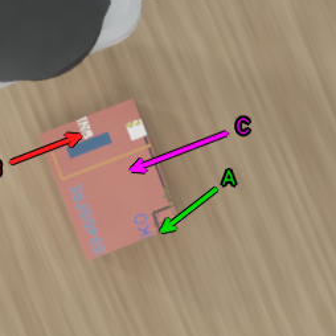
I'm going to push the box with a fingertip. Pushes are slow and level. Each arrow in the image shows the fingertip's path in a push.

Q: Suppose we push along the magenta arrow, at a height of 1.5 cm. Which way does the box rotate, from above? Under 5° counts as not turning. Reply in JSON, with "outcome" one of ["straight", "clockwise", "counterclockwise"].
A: {"outcome": "straight"}
